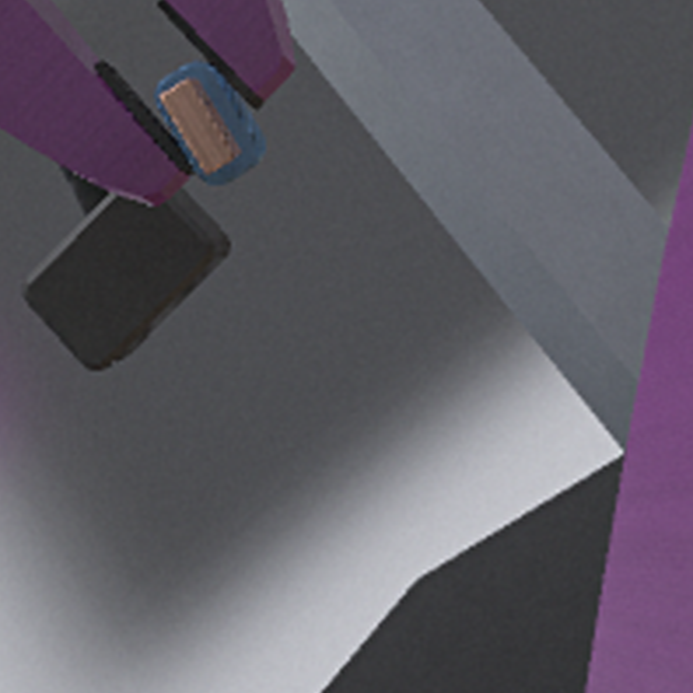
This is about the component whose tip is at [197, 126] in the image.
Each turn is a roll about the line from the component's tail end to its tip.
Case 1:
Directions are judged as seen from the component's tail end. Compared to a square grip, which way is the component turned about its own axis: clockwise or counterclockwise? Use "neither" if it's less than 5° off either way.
Counterclockwise
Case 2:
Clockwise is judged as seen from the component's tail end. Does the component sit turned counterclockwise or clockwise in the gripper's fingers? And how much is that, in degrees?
13° counterclockwise
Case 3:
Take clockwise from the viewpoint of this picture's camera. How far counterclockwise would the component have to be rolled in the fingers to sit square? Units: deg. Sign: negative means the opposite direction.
13
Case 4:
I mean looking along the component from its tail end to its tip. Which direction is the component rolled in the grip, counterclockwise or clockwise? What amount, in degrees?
13° counterclockwise
